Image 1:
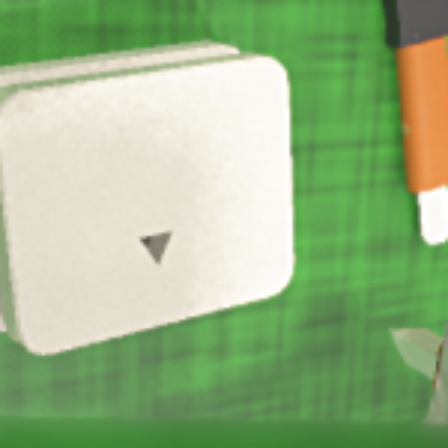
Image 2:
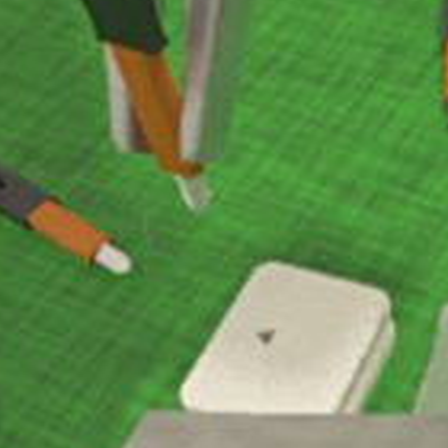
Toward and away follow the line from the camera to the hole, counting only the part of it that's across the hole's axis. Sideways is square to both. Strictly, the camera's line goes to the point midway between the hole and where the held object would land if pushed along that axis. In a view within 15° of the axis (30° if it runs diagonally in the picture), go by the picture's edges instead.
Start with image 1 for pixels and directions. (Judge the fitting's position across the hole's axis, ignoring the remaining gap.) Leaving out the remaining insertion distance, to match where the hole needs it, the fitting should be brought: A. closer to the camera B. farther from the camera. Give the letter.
A

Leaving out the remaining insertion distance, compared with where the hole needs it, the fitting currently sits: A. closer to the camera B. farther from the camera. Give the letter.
B

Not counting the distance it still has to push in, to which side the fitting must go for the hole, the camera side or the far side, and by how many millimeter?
To the camera side, 4 mm.

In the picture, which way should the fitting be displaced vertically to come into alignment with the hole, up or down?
Down

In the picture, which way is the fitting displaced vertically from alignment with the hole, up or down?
Up

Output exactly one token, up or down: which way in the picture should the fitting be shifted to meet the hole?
down
